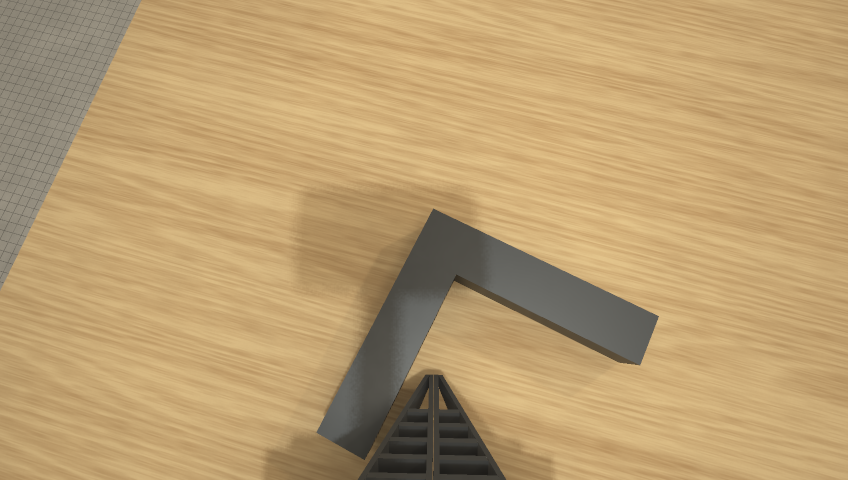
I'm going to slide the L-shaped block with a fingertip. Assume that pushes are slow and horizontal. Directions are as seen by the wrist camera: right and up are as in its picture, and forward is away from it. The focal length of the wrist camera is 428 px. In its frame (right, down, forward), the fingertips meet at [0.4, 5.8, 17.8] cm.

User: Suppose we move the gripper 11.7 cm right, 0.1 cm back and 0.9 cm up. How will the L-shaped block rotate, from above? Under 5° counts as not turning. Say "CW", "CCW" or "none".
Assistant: none

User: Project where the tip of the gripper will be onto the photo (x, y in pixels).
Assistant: [715, 360]

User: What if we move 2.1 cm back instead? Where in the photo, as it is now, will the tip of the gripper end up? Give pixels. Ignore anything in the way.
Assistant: [435, 399]

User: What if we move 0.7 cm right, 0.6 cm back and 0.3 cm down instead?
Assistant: [452, 391]
